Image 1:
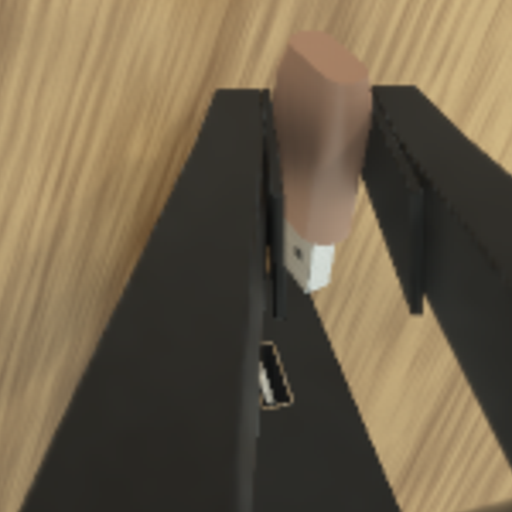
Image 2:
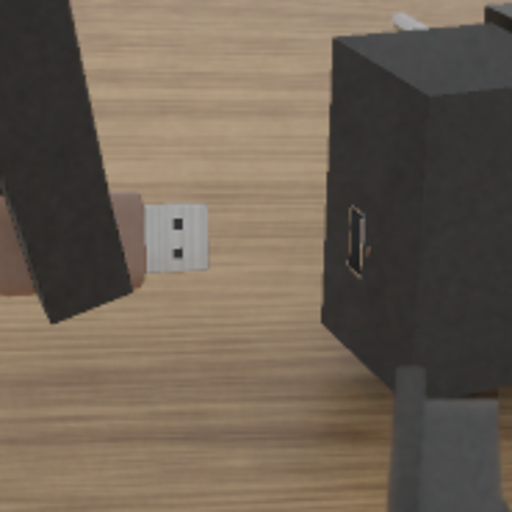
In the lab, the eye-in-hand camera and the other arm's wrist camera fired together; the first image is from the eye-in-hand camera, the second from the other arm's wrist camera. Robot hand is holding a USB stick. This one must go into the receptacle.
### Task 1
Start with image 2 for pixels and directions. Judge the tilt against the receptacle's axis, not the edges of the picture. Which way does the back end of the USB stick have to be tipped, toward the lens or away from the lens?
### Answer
Toward the lens
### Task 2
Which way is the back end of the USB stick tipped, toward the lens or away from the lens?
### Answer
Away from the lens
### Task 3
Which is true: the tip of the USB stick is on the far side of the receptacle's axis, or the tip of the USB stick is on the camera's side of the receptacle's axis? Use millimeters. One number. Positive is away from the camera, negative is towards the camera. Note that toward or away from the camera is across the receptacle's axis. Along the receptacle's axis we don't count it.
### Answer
2
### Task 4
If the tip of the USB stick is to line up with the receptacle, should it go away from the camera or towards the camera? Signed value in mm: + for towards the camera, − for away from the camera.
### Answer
2
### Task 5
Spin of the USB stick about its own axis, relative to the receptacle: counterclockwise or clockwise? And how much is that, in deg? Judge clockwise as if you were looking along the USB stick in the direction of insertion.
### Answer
17 degrees counterclockwise
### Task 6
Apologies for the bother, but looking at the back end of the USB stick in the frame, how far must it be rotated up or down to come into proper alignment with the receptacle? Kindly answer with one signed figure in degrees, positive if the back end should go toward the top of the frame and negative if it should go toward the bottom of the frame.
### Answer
-6°
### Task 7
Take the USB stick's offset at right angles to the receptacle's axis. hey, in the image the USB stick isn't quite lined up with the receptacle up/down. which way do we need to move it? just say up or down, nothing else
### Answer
down
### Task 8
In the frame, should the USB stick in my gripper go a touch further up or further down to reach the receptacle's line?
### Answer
down
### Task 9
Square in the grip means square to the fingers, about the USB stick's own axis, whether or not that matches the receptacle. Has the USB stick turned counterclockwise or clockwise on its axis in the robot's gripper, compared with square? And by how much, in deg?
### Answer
31 degrees counterclockwise
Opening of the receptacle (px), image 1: (268,374)
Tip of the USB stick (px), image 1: (296,262)
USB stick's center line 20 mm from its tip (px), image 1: (311,168)
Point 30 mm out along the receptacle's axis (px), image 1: (266,244)
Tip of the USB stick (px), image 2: (204,236)
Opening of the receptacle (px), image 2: (356,241)
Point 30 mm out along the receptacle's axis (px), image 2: (207,266)
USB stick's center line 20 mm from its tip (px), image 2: (94,241)
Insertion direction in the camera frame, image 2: [0.85, -0.13, 0.50]
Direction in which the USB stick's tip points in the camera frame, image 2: [0.89, -0.03, 0.46]
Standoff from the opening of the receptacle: 29 mm
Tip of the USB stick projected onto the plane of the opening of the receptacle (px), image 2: (347,214)
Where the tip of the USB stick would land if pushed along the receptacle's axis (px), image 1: (296,389)
